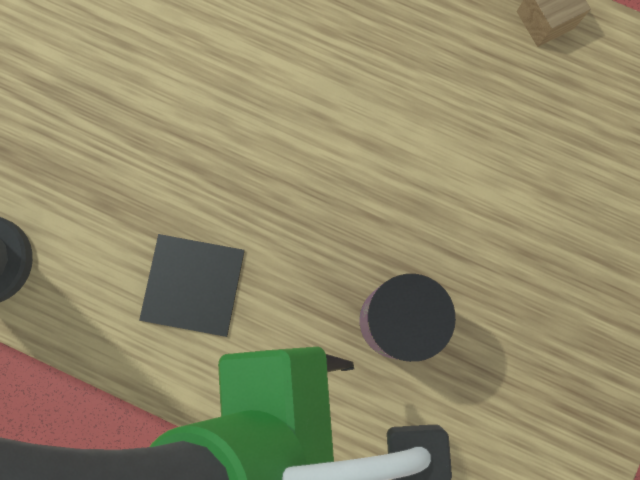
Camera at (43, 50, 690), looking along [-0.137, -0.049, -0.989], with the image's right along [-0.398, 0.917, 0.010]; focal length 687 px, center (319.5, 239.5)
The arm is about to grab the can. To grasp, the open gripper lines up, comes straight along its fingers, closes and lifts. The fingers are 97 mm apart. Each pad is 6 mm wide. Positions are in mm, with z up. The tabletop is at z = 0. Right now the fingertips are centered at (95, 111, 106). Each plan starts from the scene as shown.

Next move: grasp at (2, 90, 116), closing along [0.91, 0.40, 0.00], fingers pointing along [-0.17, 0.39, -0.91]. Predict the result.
The fingers miss it, and close on air.

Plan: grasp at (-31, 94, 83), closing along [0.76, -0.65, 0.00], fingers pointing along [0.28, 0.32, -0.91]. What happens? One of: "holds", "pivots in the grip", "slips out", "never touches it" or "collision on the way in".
slips out

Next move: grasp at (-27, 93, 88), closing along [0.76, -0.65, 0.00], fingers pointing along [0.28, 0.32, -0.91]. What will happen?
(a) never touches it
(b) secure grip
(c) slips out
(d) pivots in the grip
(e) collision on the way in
c

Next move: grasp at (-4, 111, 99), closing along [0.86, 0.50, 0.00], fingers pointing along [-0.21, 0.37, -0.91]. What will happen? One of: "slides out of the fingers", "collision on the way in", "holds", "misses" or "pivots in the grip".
holds

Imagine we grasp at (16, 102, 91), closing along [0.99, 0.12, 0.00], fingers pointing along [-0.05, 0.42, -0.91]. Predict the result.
A finger hits the can on the way in.

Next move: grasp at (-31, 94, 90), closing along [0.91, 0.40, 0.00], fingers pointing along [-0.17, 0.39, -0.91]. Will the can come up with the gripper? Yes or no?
No

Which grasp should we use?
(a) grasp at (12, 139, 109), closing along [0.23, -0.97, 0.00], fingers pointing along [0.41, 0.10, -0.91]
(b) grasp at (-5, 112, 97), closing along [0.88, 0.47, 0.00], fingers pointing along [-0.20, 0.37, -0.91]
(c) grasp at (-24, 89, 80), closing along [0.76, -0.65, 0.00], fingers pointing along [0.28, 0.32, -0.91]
(b)

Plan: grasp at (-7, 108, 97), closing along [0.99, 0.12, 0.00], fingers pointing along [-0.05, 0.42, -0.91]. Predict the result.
It's held firmly, and lifts cleanly.

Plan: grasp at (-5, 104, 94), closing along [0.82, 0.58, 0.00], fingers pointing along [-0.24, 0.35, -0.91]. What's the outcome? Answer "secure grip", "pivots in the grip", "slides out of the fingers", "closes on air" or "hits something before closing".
secure grip

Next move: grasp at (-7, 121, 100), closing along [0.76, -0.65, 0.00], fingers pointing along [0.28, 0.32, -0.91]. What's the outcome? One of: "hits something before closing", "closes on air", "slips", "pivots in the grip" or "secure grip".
secure grip
